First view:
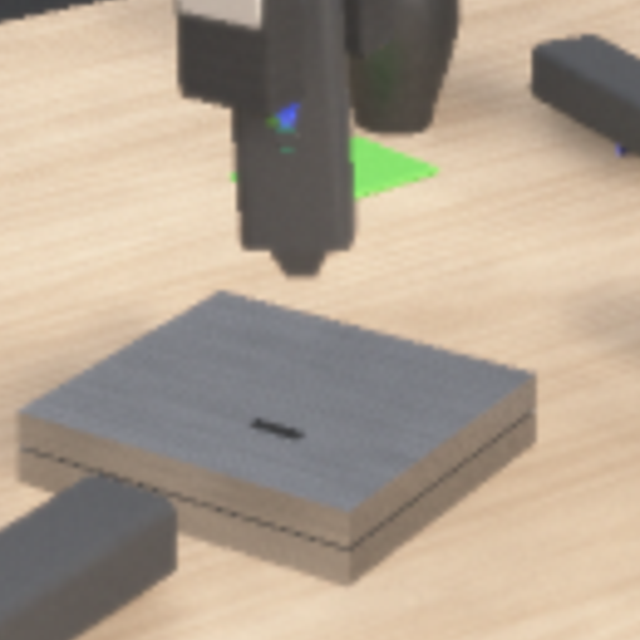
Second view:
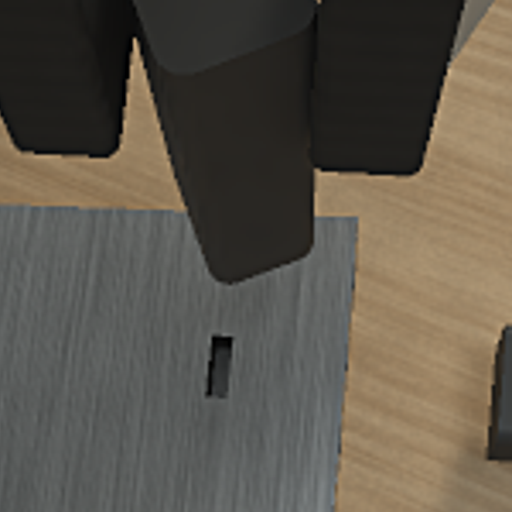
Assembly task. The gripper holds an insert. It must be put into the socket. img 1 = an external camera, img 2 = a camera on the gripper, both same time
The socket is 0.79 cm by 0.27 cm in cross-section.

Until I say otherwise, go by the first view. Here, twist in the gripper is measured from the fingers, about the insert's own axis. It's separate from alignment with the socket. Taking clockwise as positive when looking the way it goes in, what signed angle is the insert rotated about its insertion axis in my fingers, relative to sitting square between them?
-25°
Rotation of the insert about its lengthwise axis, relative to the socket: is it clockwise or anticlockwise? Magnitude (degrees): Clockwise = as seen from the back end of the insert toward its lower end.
Anticlockwise, 25°
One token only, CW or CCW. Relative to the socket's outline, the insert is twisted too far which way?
CCW
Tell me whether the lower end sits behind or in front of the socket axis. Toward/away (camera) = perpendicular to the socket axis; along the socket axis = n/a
In front
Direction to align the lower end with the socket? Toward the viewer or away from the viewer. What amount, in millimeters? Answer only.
Away, 7.8 mm
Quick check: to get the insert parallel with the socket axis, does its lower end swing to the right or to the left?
Left
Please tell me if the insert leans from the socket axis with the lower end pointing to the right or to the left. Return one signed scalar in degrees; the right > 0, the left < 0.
4
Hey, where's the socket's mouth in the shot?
(276, 429)
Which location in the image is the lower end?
(301, 276)
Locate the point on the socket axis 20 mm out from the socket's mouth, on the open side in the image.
(276, 289)
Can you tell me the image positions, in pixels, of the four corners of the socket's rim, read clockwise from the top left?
(245, 425), (256, 418), (306, 433), (296, 440)
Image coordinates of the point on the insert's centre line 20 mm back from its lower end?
(291, 131)
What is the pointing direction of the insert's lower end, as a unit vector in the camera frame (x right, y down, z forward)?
[0.08, 0.98, 0.19]
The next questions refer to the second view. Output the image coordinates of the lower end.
(245, 225)
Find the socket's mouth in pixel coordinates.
(219, 366)
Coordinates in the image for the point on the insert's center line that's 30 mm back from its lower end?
(223, 69)
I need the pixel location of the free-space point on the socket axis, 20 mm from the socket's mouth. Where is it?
(198, 305)
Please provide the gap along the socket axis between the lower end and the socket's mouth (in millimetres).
25.2 mm
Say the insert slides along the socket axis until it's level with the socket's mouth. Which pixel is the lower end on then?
(264, 315)
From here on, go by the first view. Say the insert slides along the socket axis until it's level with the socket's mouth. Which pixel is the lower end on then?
(301, 455)
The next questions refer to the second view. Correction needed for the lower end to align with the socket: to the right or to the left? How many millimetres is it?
Left, 7.0 mm
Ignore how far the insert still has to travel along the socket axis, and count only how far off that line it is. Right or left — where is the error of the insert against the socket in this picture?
Right
